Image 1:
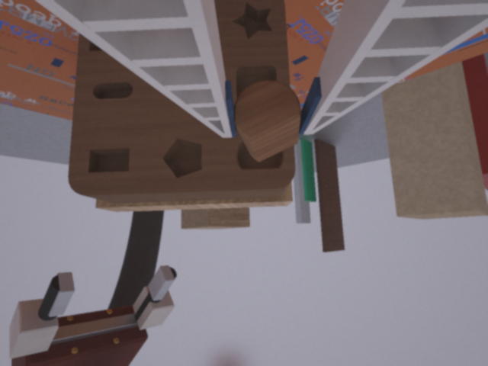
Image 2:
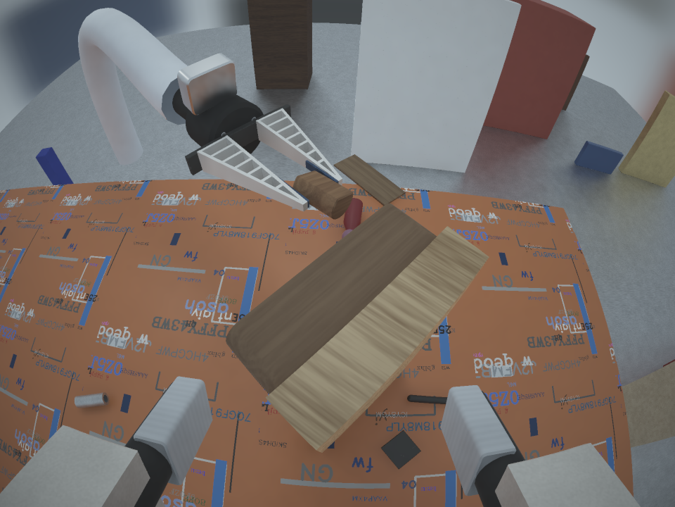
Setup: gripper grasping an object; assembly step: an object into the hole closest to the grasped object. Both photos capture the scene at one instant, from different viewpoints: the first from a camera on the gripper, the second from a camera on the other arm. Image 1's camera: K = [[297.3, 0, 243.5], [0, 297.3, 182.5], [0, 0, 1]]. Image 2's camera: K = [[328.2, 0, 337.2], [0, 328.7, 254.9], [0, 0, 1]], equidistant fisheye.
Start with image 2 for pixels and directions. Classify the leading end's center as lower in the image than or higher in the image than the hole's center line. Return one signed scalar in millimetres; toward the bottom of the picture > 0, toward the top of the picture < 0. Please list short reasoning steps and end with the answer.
Leading end at [343, 204], hole at [370, 234]
Gap along the axis ≈ 31.2 mm
Pushed straight in, it lands at [375, 228]
Its miss has a component of 7.6 px toward the top of the picture
Scale that way ≈ 1.45 px/mm
Offset = 7.6 / 1.45 = 5.2 mm
So: -5.2
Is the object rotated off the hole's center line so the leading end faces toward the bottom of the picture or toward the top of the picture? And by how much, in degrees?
Up, 5°
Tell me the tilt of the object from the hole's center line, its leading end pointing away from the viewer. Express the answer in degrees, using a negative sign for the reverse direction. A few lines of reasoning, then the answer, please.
Leading end at [343, 204]
30 mm back along its center line: [311, 185]
If it were straight, that would be at [315, 184]
The difference has a component of 1.9 px toward the viewer
At about 0.71 px/mm, that's 1.9 / 0.71 = 2.7 mm
Its back end leans asin(2.7 / 30) = 5° that way, so its leading end points away from the viewer
So: 5
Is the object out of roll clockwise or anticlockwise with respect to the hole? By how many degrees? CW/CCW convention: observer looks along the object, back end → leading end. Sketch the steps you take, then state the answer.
Across its leading end, its midline runs from [339, 215] to [347, 193]
Matched to the hole, that would run from [342, 212] to [344, 195]
So it's rolled about 23° anticlockwise
So: Anticlockwise, 23°
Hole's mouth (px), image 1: [259, 154]
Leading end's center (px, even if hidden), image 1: [271, 140]
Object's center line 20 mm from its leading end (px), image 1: [269, 127]
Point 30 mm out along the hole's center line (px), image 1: [261, 138]
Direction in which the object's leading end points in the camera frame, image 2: [0.79, 0.53, -0.30]
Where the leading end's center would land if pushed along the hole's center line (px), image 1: [268, 157]
